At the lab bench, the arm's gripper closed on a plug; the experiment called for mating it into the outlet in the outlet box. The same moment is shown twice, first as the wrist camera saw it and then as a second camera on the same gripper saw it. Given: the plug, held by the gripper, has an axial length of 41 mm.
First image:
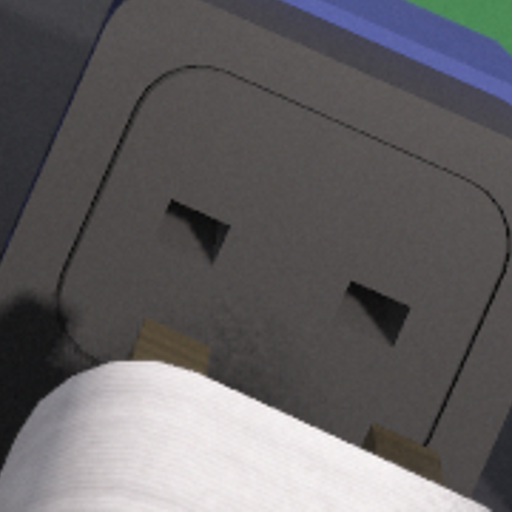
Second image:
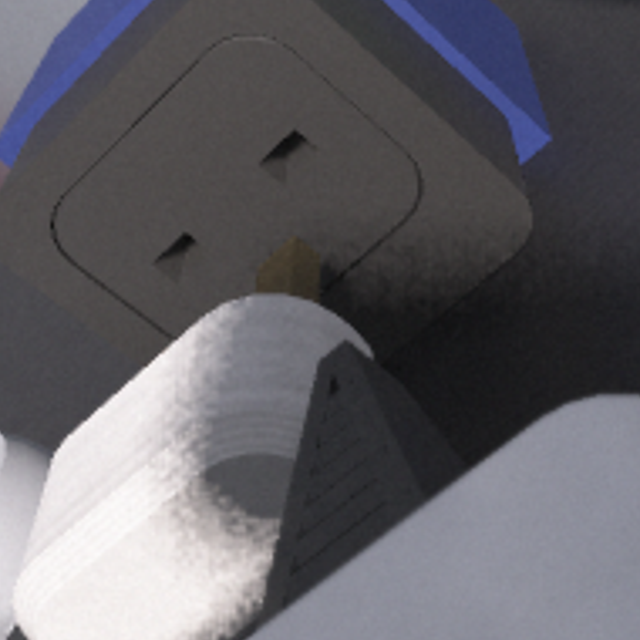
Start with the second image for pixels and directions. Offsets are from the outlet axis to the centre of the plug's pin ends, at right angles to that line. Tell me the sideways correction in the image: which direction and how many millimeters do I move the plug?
Left, 1.2 mm
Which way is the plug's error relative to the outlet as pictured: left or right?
Right
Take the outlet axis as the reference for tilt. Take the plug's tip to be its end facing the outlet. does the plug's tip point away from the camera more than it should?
no
